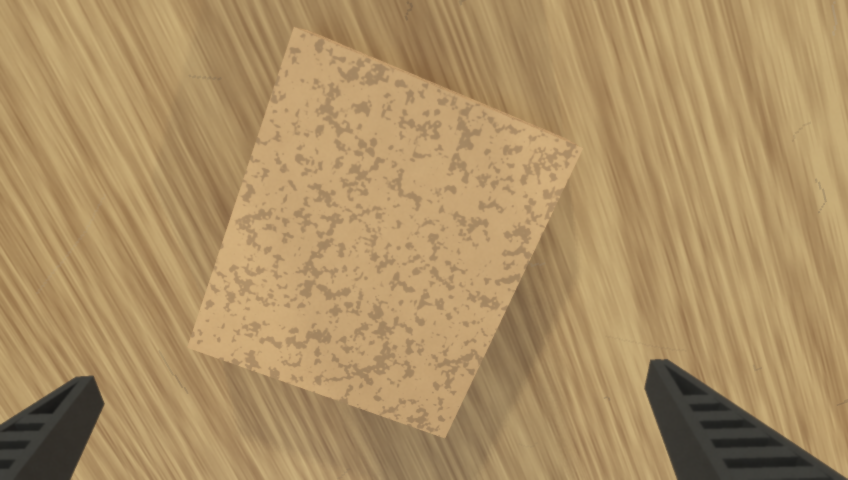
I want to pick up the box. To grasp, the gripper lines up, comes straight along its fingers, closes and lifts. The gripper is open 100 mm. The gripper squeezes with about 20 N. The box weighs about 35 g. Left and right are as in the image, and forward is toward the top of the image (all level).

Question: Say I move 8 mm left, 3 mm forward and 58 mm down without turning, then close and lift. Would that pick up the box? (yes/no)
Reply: yes

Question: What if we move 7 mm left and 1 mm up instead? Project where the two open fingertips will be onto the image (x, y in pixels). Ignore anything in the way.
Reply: (57, 392) and (609, 376)

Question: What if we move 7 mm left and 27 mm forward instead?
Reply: (35, 250) and (621, 233)

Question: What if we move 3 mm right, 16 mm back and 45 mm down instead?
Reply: (204, 358) and (592, 346)
